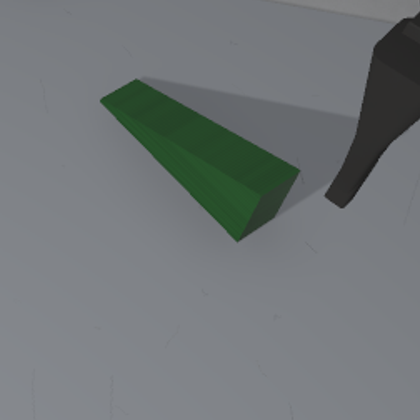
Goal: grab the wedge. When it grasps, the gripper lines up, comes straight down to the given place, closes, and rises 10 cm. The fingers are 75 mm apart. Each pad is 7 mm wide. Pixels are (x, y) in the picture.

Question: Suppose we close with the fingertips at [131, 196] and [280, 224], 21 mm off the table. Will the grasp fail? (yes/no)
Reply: yes
